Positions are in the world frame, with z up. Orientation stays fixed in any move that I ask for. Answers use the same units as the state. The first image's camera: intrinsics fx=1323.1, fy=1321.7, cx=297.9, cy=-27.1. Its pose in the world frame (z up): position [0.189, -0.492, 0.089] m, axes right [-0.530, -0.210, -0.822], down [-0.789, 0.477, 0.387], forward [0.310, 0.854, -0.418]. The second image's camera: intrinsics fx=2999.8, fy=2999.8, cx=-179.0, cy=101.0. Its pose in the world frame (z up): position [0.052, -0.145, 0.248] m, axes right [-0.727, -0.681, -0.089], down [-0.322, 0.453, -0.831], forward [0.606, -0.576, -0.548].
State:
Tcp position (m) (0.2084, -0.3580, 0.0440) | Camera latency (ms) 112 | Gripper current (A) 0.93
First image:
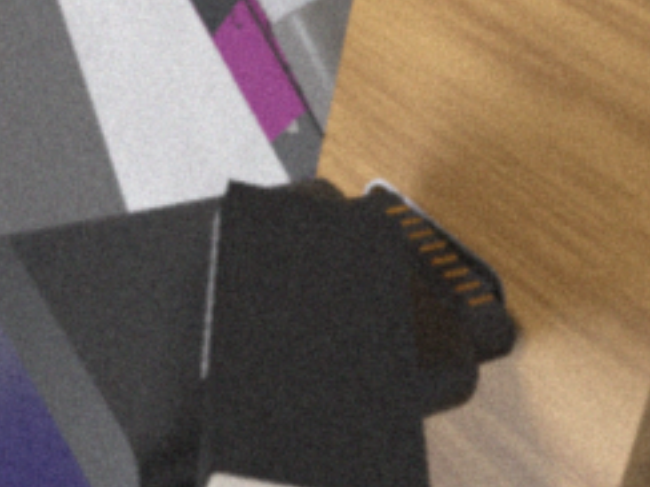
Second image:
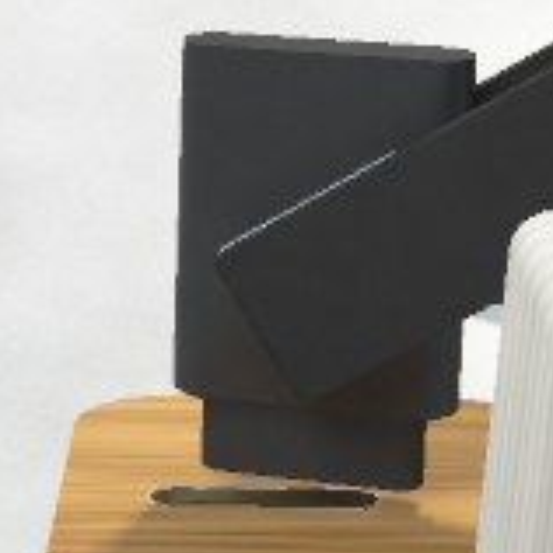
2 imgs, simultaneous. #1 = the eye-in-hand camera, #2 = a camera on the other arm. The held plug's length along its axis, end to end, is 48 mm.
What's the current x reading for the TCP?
0.2084 m

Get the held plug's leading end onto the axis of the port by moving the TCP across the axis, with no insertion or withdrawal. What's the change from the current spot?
(0.0038, 0.0038, 0.0004)
